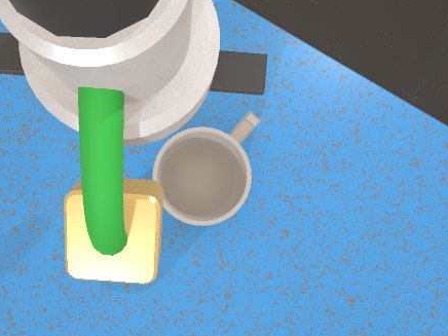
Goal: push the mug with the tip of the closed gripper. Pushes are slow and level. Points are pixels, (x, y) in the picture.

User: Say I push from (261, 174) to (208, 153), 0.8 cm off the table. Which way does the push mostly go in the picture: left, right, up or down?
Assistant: left

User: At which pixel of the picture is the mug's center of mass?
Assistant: (203, 173)

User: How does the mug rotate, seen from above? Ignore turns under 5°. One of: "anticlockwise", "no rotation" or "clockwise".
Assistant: anticlockwise
